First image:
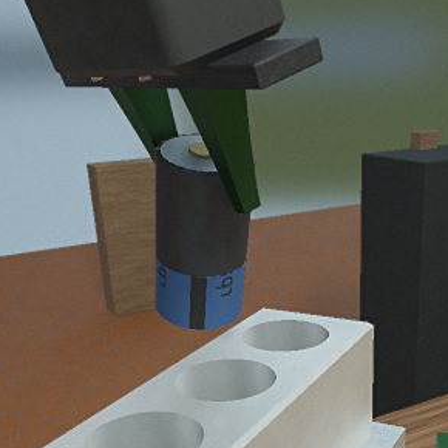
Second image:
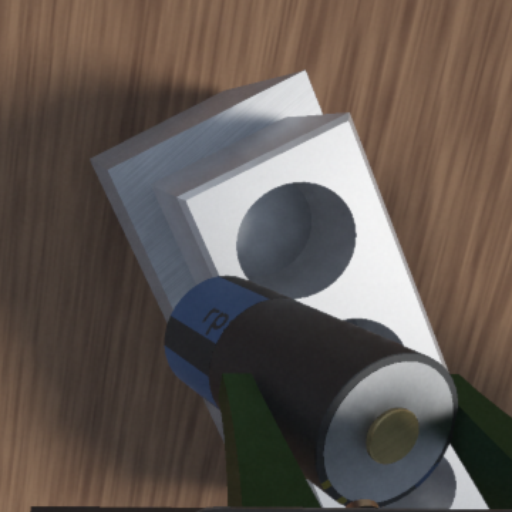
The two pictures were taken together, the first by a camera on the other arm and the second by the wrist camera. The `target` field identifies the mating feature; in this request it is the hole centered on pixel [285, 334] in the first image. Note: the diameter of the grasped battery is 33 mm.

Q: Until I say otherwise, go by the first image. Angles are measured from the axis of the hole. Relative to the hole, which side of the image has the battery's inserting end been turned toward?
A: Left
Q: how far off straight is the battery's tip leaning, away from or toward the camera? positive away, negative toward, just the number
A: +16°
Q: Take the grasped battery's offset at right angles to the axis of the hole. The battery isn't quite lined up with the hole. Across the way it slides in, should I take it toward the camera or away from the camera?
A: toward
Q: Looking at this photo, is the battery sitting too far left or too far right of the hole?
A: It's sitting too far left.
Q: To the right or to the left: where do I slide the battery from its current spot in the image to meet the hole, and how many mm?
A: To the right, 32 mm
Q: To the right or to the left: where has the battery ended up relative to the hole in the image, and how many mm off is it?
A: To the left, 32 mm
